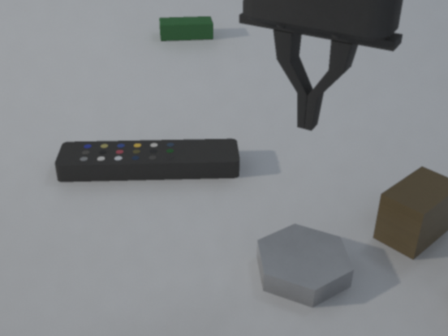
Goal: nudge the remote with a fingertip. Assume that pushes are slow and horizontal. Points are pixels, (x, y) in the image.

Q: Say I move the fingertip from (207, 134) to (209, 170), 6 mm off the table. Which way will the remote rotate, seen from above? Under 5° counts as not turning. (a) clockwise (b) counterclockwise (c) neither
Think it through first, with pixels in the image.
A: In the image, it goes mostly down.
The center of mass is at (149, 159).
The push's line passes right of the center of mass.
Pushing down, right of the center of mass, turns it clockwise.
Answer: a
